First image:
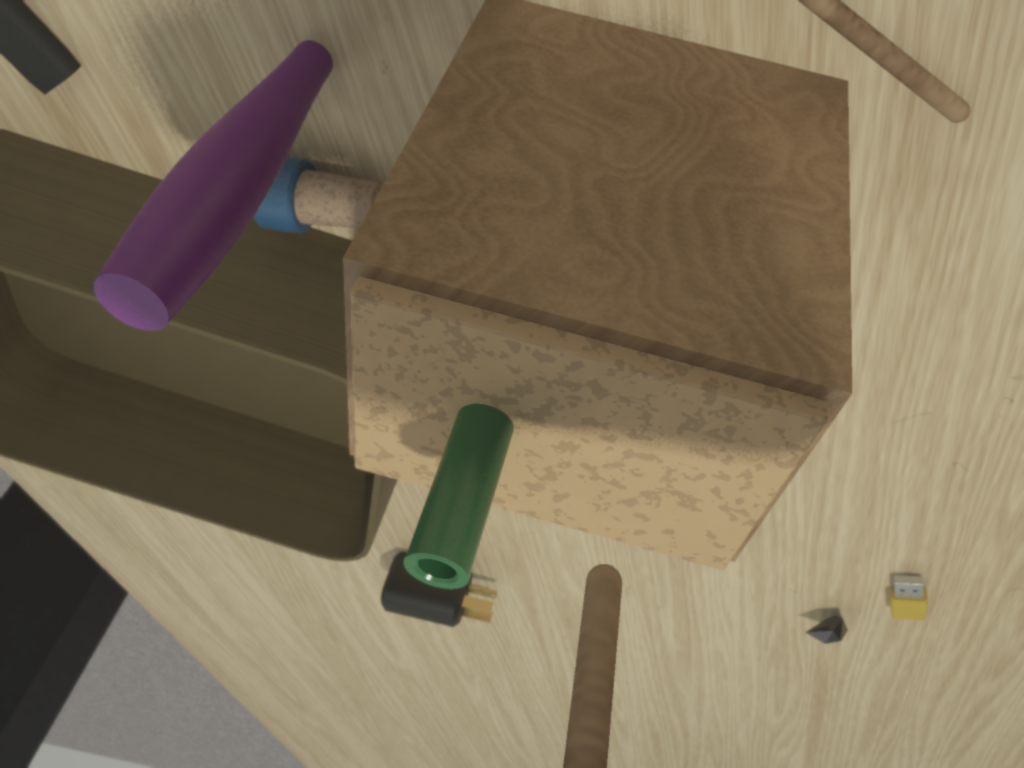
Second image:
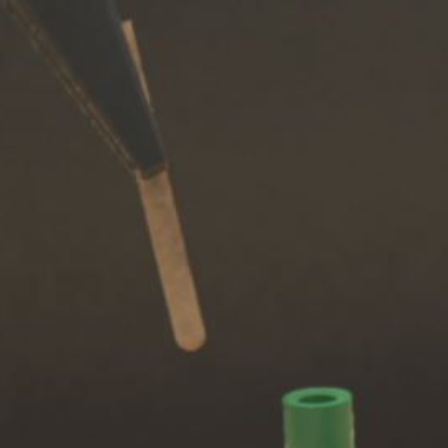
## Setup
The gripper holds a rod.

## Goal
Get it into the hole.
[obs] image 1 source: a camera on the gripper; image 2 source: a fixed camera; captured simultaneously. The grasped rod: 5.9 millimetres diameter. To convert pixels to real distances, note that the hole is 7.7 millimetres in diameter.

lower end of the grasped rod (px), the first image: [605, 568]
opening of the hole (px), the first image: [436, 571]
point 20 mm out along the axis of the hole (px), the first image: [402, 671]
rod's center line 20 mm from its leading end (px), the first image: [594, 677]
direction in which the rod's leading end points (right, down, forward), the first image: [0.16, -0.64, 0.75]
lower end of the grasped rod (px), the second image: [193, 349]
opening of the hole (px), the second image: [317, 397]
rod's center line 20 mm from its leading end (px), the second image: [170, 253]
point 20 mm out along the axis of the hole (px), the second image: [311, 293]
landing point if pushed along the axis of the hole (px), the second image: [194, 364]
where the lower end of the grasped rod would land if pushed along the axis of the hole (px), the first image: [608, 551]
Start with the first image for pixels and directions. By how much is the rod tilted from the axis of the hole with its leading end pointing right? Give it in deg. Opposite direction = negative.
-3
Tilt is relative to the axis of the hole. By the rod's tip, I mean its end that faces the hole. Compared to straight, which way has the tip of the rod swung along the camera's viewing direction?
Away from the camera
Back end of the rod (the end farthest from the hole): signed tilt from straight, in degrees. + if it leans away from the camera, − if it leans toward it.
-10°
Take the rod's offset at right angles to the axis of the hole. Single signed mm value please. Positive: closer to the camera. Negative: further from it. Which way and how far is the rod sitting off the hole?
24
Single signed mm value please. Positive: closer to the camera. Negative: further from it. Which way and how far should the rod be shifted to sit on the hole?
-24
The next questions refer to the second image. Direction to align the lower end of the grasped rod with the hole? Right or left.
right
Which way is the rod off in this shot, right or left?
It's off to the left.
